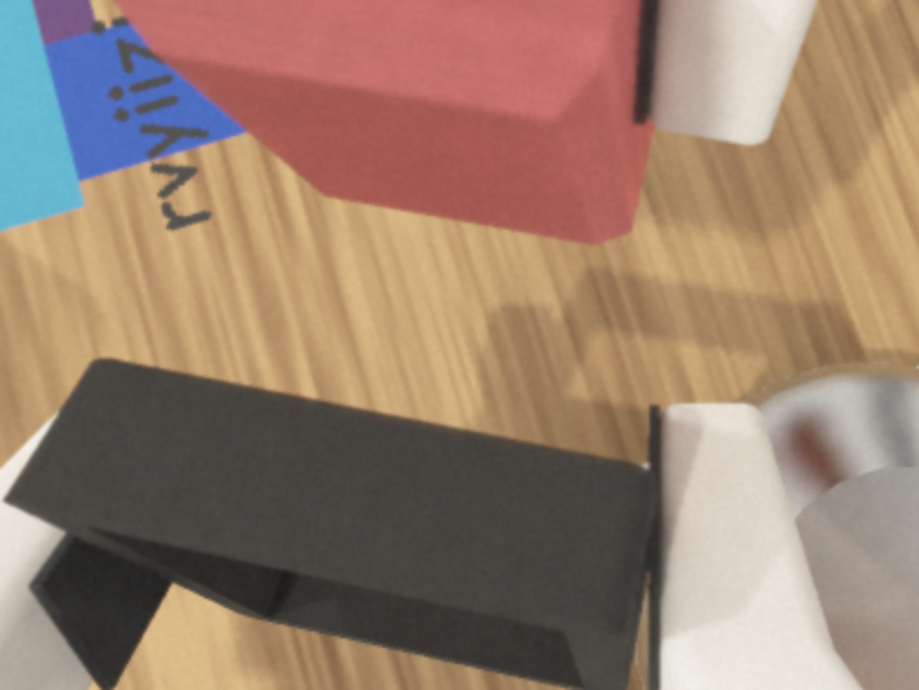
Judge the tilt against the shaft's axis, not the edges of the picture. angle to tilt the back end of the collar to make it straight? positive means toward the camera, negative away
-17°
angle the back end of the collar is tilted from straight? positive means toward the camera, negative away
+17°
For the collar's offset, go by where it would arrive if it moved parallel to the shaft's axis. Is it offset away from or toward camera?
Away
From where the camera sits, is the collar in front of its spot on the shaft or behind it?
behind
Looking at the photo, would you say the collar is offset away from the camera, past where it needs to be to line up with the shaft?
Yes
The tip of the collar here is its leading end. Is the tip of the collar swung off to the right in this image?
Yes.
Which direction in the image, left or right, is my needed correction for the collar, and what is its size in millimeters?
Left, 6 mm
